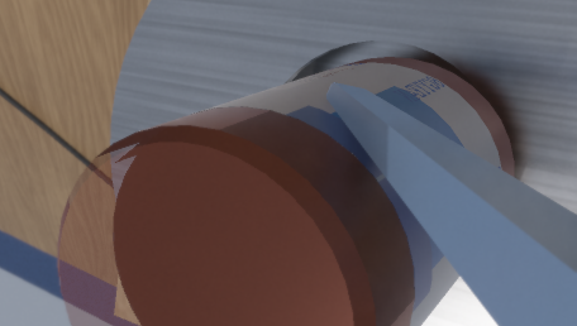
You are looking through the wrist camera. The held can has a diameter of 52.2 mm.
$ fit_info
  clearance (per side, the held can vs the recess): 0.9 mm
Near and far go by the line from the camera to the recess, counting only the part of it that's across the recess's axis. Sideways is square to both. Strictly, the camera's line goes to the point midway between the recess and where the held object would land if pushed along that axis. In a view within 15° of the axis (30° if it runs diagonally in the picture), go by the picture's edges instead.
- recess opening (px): x=367, y=155
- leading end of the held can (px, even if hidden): x=385, y=168
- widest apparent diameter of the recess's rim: 238 px
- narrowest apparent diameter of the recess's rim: 221 px
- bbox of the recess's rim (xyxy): [260, 40, 497, 263]
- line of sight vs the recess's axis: 18°
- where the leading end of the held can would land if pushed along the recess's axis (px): x=388, y=166
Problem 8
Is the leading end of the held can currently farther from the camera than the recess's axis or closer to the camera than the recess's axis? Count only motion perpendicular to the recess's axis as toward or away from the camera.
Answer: closer
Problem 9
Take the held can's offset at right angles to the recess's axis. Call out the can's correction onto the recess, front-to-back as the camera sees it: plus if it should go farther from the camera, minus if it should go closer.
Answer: +3 mm
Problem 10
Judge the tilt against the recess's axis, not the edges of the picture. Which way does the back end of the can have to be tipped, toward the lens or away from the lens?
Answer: Toward the lens
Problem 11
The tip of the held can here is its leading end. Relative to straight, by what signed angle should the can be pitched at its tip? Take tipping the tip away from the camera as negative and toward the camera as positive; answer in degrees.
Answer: -3°
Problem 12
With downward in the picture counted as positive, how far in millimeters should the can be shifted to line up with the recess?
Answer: -5 mm
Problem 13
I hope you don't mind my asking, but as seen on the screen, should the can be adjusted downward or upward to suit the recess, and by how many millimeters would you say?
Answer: Upward, 5 mm
